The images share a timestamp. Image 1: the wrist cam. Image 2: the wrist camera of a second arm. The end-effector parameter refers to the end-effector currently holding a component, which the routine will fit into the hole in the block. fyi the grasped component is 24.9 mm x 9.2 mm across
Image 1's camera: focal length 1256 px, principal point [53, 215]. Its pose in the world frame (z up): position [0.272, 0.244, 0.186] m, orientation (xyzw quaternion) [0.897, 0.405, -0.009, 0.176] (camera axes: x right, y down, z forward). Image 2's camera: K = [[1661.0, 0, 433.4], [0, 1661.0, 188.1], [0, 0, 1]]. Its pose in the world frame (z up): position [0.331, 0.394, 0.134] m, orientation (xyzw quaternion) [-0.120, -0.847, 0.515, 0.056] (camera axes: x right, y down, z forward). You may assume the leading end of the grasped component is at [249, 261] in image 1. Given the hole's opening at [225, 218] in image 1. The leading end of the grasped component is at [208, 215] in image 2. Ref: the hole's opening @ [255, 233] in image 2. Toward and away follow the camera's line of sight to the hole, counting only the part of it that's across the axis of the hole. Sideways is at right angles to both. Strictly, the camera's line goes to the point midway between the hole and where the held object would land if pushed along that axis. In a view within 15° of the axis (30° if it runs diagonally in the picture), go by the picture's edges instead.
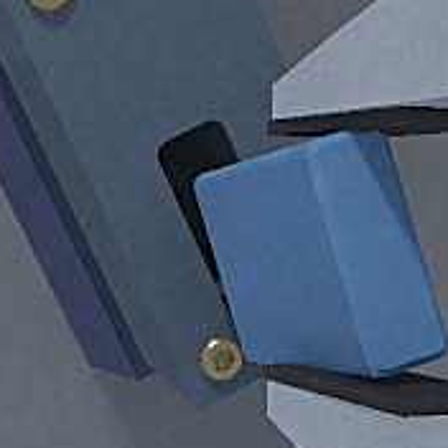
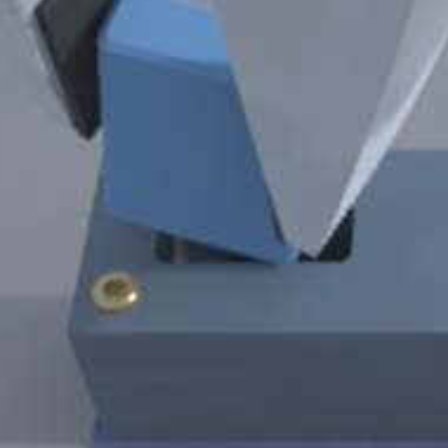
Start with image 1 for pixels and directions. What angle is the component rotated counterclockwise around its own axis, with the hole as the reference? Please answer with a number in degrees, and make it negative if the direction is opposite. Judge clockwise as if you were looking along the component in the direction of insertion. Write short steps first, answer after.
Across its leading end, its midline runs from [223, 174] to [275, 347]
Matched to the hole, that would run from [207, 181] to [290, 340]
So it's rolled about 11° clockwise
Answer: -11

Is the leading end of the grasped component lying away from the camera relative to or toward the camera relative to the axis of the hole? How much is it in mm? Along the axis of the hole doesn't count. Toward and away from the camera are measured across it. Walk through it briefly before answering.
Image 1: leading end at [249, 261], hole at [225, 218]
Image 2: leading end at [208, 215], hole at [255, 233]
Let g be the gap along the axis, d the offset away from image 1's camera, and s the offset downward in image 1
s ≈ 3.7 mm
In image 1 it looks 5.0 mm out along the axis: 0.36 g + 0.93 d - 0.03 s = 5.0
In image 2 it looks 3.4 mm out along the axis: 0.63 g - 0.32 d + 0.71 s = 3.4
Solving: g = 3.4 mm, d = 4.2 mm
Answer: 4.2 mm away

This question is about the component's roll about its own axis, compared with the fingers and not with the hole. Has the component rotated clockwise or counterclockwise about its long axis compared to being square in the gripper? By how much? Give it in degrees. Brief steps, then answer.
Across its leading end, its midline runs from [223, 174] to [275, 347]
Square in the fingers, that would run from [248, 171] to [250, 352]
So it's rolled about 17° counterclockwise
Answer: 17° counterclockwise

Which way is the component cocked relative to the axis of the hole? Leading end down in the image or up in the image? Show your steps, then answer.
Leading end at [249, 261]
30 mm back along its center line: [354, 251]
If it were straight, that would be at [351, 312]
The difference has a component of 56.2 px up in the image
At about 9.55 px/mm, that's 56.2 / 9.55 = 5.9 mm
Its rear end leans asin(5.9 / 30) = 11° that way, so its leading end points down in the image
Answer: down

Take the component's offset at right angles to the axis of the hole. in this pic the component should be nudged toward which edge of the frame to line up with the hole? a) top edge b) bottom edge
a

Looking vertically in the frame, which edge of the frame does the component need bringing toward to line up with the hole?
The top edge

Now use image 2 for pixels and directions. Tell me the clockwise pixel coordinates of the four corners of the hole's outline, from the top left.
[162, 204], [355, 203], [351, 262], [152, 263]

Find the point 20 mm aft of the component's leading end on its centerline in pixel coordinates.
[213, 124]

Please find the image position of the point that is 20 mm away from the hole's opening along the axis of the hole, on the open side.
[234, 129]

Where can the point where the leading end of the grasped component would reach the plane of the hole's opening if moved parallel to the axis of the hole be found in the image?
[212, 231]

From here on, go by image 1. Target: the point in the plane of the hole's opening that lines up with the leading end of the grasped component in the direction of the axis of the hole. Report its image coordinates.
[240, 256]

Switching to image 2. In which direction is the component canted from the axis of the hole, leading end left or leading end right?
left
